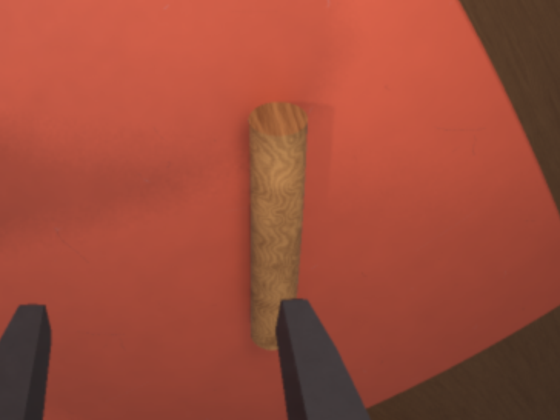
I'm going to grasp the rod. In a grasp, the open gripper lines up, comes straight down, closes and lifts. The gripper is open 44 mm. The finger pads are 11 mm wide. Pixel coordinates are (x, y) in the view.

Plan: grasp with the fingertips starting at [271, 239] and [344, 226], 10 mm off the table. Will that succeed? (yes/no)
no
